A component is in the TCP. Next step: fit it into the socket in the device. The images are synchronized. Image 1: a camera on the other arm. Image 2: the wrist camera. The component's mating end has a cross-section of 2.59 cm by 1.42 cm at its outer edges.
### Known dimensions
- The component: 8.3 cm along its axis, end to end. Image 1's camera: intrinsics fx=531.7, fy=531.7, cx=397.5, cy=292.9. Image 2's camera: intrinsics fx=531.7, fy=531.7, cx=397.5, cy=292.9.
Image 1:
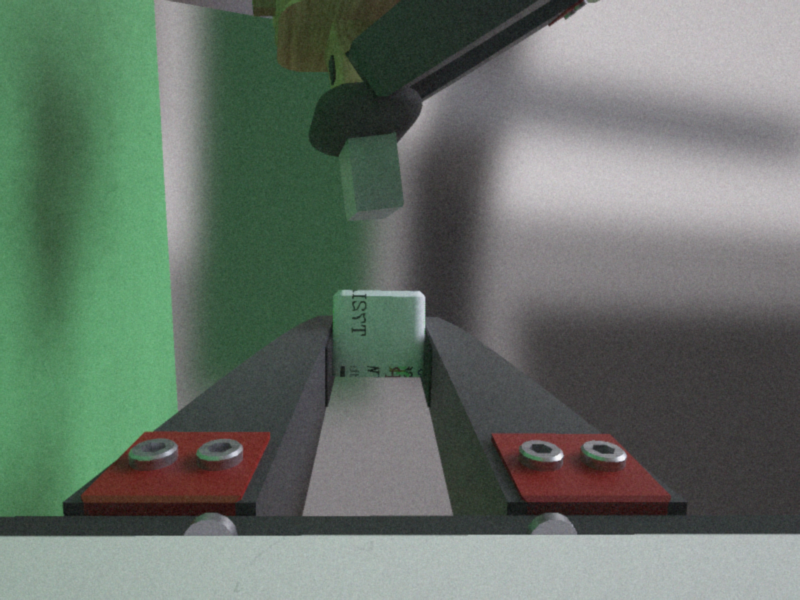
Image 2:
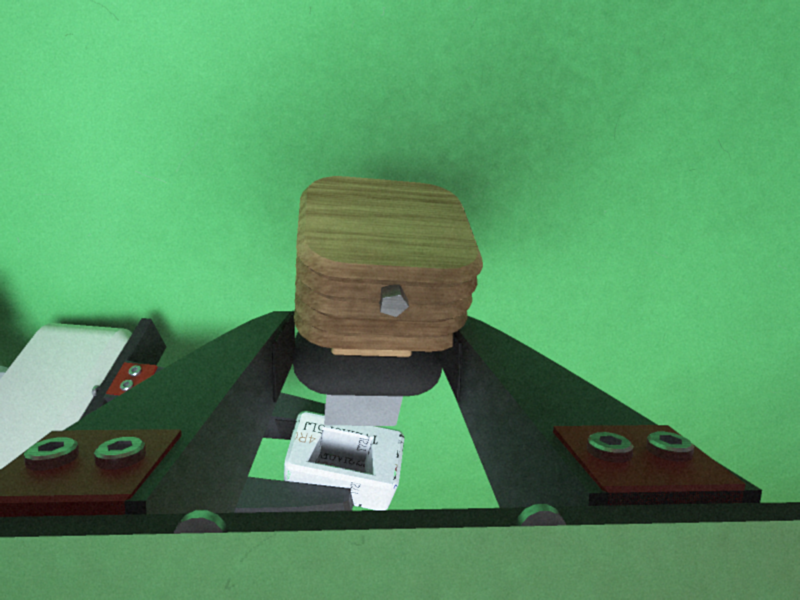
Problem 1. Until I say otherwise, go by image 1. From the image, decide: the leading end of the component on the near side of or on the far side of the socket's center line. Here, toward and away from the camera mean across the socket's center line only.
Far side

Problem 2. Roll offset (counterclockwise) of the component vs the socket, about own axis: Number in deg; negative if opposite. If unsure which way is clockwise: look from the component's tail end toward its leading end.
11.6

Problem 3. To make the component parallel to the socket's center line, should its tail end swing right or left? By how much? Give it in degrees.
7.7° right

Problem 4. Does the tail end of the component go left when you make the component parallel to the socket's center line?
No

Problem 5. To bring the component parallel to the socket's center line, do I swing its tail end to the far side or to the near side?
Far side

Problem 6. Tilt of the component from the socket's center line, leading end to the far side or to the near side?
Far side

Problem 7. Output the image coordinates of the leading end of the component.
(372, 214)

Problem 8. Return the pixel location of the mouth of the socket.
(383, 293)

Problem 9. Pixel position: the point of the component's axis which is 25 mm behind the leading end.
(363, 137)

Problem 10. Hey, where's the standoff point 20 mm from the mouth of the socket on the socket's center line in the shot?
(384, 230)

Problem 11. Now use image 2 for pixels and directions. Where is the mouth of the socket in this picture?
(344, 450)

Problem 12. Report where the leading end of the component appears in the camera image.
(359, 410)

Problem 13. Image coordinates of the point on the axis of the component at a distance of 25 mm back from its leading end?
(366, 364)

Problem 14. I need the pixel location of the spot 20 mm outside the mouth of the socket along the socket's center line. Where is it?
(350, 425)

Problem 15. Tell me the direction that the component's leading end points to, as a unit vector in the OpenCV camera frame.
[-0.14, 0.77, 0.63]

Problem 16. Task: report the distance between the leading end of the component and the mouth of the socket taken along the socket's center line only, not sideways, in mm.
25.4

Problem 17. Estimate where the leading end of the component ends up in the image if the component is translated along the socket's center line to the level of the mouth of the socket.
(351, 442)

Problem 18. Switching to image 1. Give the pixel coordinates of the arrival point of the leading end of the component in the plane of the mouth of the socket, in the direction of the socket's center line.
(371, 293)
